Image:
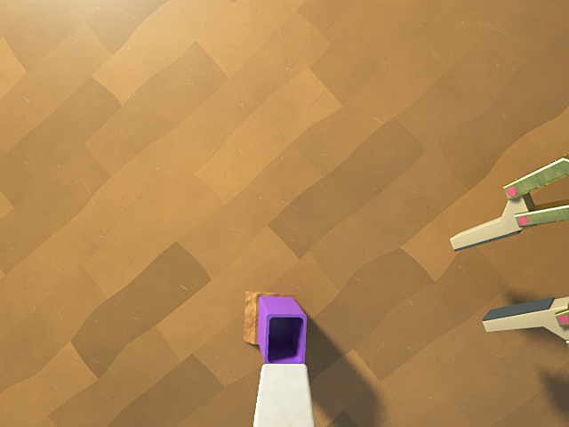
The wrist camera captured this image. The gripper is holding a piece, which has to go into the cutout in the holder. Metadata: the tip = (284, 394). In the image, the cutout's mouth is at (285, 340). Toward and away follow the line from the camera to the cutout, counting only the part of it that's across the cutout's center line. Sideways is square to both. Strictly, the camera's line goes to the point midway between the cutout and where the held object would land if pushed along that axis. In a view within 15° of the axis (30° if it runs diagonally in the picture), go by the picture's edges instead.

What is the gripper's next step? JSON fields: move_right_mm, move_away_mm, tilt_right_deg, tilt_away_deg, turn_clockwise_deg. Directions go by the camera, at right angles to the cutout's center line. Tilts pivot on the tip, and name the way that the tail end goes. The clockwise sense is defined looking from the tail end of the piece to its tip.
{"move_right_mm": 9.6, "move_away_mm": 11.6, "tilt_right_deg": 6, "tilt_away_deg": 5, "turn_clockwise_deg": 3}
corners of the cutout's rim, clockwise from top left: (269, 316), (303, 317), (301, 363), (267, 363)
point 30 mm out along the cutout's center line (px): (294, 357)
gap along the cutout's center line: 9.13 cm
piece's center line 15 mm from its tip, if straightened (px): (290, 412)
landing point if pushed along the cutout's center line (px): (261, 328)
